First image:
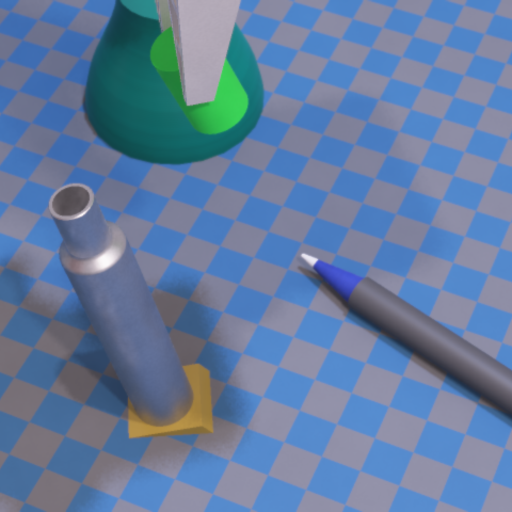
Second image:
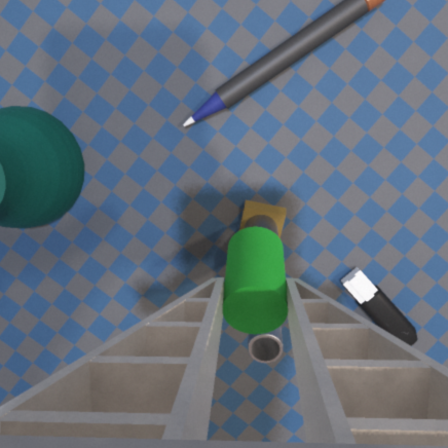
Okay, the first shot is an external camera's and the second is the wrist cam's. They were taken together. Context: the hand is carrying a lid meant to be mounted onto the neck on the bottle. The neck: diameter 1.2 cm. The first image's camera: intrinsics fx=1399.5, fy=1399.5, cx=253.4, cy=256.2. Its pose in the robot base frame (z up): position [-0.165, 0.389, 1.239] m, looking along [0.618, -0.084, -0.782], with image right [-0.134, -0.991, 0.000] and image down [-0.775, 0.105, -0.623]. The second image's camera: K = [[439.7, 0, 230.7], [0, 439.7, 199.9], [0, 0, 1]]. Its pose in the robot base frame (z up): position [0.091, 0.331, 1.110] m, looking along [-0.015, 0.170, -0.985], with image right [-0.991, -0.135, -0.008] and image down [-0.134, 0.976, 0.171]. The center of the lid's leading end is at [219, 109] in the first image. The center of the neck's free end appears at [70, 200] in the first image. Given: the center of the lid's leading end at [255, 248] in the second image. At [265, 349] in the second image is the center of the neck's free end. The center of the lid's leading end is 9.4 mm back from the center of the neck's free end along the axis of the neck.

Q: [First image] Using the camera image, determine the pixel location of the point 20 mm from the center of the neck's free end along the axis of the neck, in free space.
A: [46, 148]

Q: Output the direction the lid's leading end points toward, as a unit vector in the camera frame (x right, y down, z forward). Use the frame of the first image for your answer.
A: [0.36, 0.54, 0.76]

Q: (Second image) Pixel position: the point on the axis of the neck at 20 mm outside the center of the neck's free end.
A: [267, 394]

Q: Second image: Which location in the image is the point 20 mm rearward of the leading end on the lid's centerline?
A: [255, 298]

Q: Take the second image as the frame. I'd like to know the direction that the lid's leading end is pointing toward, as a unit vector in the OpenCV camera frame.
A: [0.05, -0.51, 0.86]

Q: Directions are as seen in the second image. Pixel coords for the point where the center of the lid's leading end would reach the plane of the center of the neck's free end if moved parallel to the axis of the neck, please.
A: [255, 234]

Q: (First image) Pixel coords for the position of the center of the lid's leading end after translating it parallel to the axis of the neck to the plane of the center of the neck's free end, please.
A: [227, 134]

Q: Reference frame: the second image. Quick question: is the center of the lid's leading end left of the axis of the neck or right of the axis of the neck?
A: left

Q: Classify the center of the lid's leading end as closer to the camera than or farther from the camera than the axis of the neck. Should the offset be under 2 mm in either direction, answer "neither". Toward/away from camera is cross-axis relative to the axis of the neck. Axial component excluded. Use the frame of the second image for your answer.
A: closer

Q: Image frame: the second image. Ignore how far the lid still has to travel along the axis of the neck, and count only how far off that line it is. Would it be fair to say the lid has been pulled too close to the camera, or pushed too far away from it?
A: pulled

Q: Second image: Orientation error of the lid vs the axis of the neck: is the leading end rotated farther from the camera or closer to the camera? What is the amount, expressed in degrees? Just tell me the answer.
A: closer, 10°

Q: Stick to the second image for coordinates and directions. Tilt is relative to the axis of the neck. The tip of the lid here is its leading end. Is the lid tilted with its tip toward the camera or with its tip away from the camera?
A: It's tilted 10° with its tip toward the camera.

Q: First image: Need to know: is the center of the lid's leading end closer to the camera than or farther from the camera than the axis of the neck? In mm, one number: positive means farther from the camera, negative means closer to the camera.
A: 2.0

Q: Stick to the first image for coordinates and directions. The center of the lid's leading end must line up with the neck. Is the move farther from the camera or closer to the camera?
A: closer
